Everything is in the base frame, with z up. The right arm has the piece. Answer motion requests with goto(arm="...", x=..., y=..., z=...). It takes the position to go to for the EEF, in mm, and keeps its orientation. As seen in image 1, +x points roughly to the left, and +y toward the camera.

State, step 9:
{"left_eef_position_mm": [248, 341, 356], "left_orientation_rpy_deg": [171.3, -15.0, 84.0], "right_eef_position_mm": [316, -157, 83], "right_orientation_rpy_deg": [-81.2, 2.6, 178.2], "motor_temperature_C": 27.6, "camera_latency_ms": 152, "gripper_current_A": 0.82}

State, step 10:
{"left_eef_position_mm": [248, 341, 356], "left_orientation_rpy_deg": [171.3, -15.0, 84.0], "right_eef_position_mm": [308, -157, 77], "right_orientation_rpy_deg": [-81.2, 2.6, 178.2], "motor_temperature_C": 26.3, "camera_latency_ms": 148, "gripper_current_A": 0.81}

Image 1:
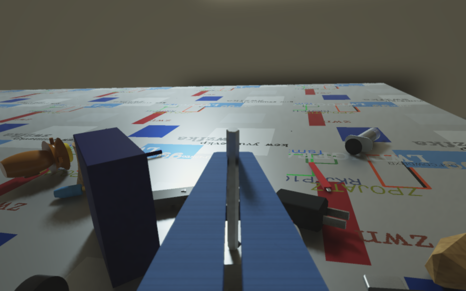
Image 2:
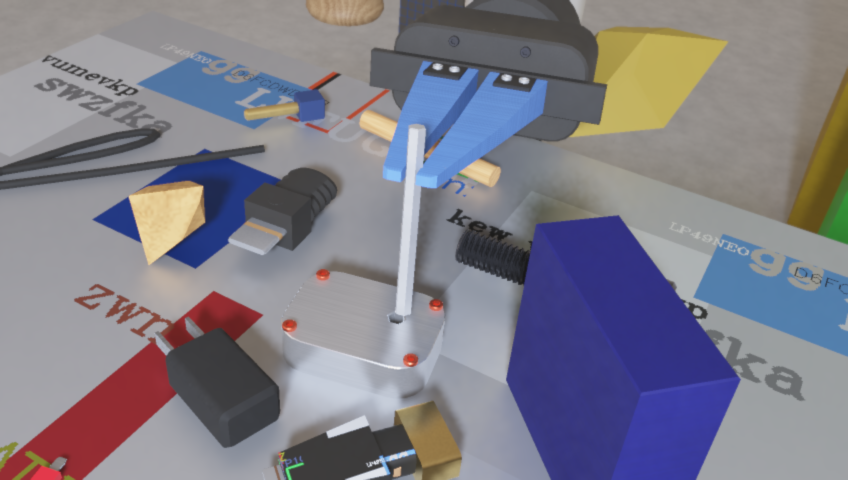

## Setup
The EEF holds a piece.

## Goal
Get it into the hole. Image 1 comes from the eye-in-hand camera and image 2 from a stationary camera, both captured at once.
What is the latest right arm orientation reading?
[-81.2, 2.6, 178.2]

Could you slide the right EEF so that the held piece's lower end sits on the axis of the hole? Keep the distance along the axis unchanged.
goto(arm="right", x=306, y=-160, z=77)

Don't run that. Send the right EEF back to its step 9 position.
goto(arm="right", x=316, y=-157, z=83)

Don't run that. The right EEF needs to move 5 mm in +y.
goto(arm="right", x=308, y=-152, z=77)
